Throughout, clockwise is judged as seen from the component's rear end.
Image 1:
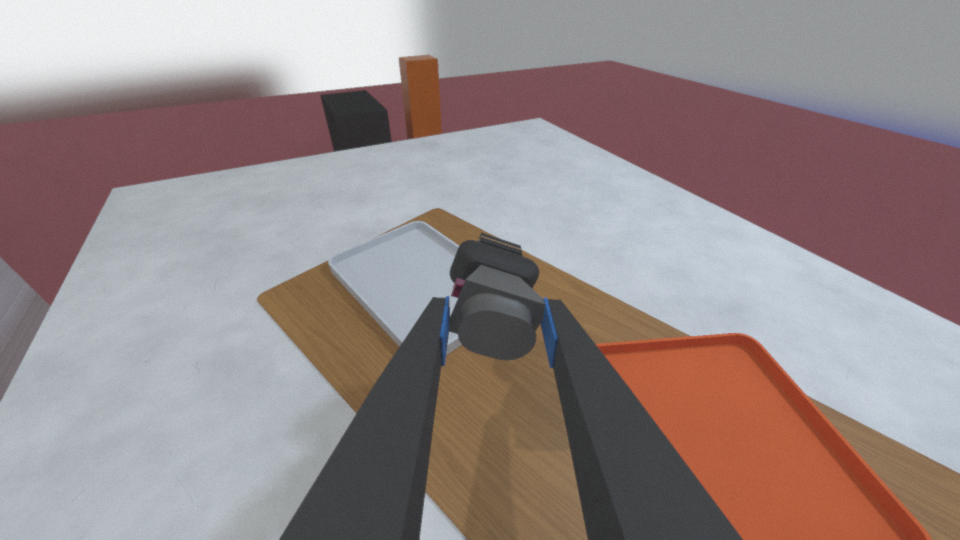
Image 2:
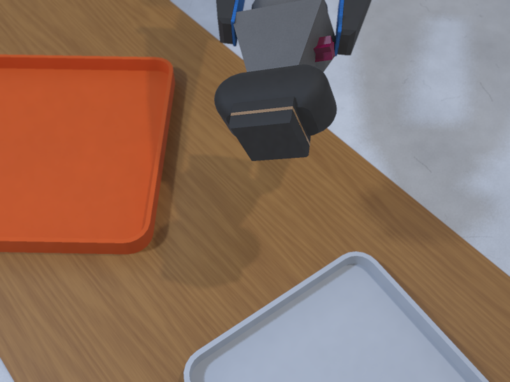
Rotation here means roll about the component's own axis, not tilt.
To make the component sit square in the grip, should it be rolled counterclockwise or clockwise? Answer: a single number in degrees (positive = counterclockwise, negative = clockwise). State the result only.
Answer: 19
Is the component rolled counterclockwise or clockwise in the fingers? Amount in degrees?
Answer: clockwise, 19°
